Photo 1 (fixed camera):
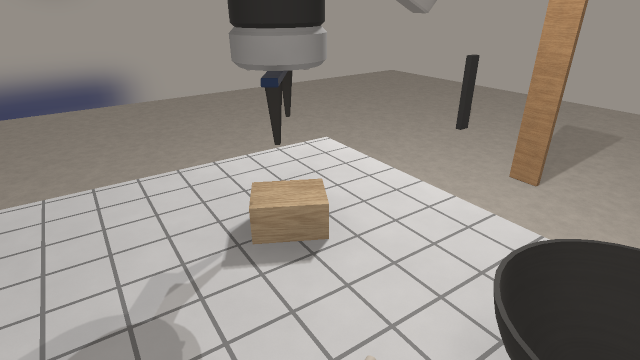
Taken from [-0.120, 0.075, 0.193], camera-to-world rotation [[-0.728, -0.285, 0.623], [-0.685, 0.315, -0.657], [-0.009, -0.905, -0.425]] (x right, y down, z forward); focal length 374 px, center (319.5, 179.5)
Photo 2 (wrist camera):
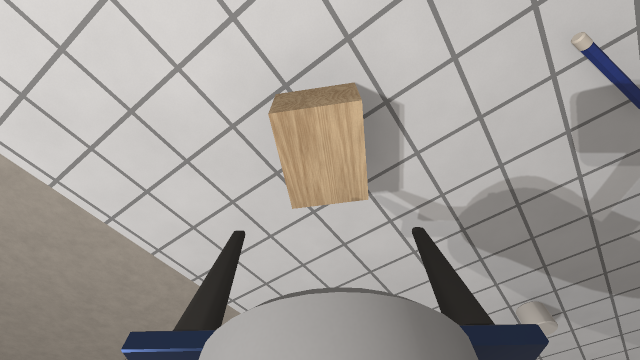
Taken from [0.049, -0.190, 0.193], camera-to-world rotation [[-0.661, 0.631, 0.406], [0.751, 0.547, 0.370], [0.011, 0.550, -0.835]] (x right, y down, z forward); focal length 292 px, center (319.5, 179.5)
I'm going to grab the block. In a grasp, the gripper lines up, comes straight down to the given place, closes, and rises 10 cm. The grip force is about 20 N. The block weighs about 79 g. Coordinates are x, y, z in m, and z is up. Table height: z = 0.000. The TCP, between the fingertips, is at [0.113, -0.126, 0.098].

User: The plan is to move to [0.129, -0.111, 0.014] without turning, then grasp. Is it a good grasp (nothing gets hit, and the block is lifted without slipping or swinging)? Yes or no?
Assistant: Yes

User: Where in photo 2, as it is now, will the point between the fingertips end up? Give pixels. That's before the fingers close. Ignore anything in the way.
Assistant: [325, 173]

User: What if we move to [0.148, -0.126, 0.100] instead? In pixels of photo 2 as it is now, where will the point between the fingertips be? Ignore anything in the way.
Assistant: [280, 275]

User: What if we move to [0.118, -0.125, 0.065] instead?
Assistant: [321, 196]
